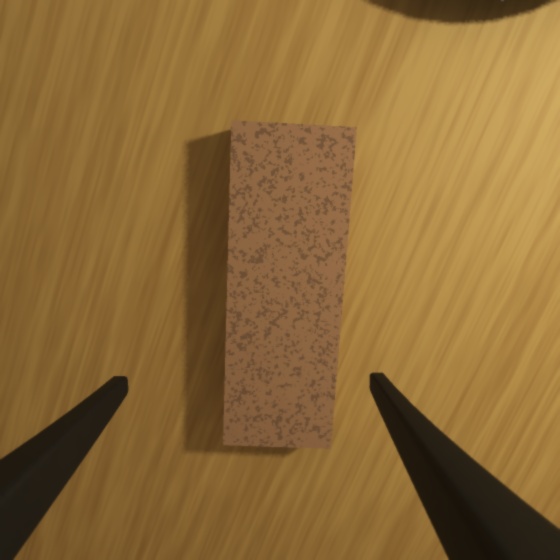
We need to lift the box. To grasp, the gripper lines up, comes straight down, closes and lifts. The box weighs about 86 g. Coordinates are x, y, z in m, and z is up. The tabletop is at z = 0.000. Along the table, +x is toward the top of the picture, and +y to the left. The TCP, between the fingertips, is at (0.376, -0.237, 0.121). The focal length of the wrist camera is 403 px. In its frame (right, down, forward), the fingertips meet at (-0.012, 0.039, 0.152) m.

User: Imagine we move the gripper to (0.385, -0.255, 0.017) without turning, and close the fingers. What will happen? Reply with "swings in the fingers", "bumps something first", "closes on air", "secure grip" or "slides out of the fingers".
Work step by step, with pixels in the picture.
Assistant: Open fingertips: (214, 296) and (360, 294)
Their height above the table: 0.017 m
Way in: clear.
The fingers overlap it by 0.007 m from their tips.
Width at the pads: 0.070 m
Once gripped, the pads press on it head-on.
Weight: about 86 g
Center of mass: (284, 293), 0.003 m horizontally from the middle of where it's gripped
The pads can hold that.
Answer: secure grip
